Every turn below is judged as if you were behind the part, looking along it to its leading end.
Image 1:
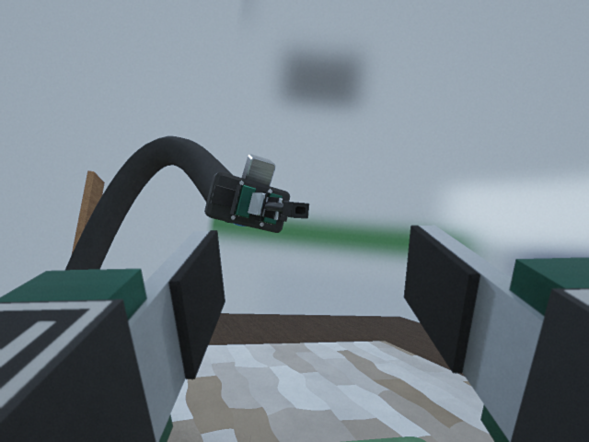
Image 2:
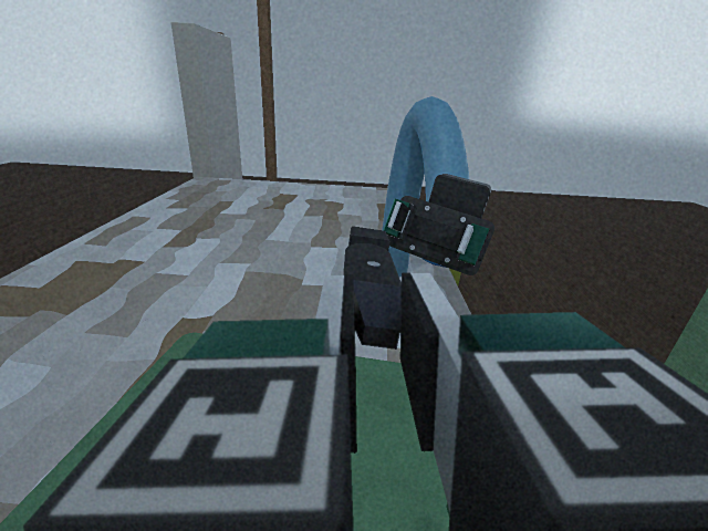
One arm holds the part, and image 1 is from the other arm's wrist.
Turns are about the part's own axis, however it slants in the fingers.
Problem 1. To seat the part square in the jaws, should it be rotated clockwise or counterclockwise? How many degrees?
counterclockwise, 10°

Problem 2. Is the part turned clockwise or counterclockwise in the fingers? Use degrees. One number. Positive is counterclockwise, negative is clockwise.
-10
